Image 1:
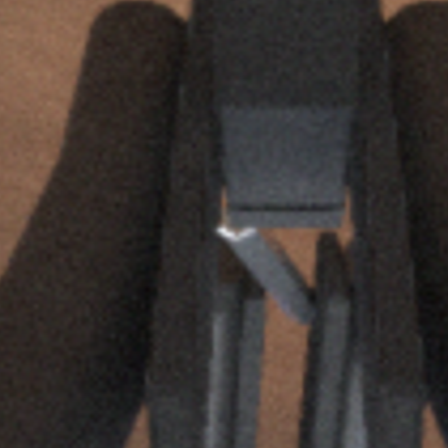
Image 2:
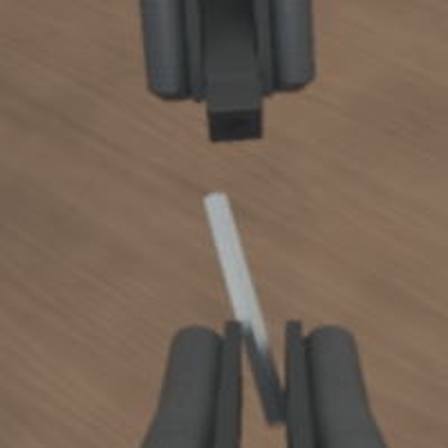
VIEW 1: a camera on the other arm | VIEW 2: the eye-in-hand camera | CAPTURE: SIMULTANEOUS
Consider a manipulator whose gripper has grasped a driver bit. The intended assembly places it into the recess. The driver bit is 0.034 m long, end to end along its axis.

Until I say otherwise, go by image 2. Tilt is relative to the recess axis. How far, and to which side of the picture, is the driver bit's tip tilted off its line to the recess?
10° to the left
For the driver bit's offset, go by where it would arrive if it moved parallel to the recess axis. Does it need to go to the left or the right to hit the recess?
right
